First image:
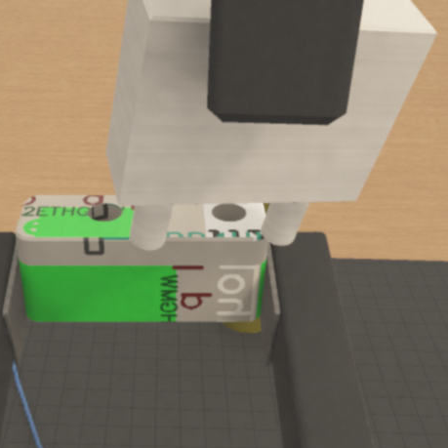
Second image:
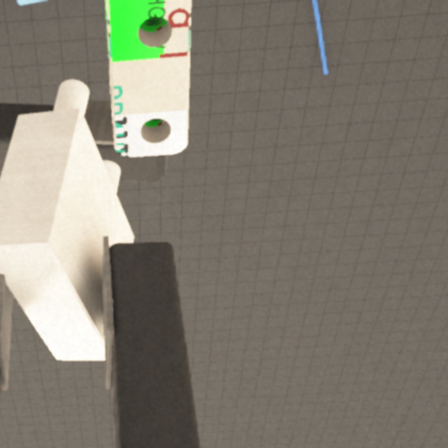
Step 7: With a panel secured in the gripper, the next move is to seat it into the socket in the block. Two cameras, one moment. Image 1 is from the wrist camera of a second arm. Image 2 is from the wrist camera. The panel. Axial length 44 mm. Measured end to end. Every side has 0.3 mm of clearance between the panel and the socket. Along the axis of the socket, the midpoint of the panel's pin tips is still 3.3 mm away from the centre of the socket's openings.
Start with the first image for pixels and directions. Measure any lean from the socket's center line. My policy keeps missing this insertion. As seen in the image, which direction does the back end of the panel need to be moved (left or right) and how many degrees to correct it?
Left, 9.9 degrees
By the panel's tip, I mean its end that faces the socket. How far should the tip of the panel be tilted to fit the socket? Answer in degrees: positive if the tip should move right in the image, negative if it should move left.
+9.9°
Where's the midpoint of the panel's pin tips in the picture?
x=213, y=237
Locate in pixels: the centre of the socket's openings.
x=166, y=212
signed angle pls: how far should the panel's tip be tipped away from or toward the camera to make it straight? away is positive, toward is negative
-11.1°
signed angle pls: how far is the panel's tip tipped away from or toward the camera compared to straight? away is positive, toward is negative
+11.1°
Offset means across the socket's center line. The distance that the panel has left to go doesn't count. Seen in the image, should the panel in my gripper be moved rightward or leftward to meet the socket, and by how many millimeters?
Leftward, 8.5 mm
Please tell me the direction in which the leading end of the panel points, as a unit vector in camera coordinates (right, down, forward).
[-0.16, 0.69, 0.71]
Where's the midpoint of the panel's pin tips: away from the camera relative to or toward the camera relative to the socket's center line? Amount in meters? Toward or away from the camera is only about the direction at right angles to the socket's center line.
toward, 0.0132 m
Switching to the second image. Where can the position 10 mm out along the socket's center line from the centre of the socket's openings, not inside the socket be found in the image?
x=159, y=113
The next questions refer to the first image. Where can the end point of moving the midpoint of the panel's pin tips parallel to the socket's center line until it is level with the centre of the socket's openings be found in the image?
x=212, y=253
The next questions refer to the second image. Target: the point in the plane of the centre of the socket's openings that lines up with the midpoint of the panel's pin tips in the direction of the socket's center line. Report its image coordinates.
x=91, y=120
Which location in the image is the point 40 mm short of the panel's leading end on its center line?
x=56, y=290
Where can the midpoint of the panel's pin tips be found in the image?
x=91, y=130
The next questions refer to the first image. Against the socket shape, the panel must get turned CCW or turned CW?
CW
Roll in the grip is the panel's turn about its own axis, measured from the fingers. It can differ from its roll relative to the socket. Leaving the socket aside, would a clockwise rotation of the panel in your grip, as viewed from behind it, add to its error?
No
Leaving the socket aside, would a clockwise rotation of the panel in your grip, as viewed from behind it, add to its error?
No
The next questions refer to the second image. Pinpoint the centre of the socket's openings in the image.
x=155, y=84
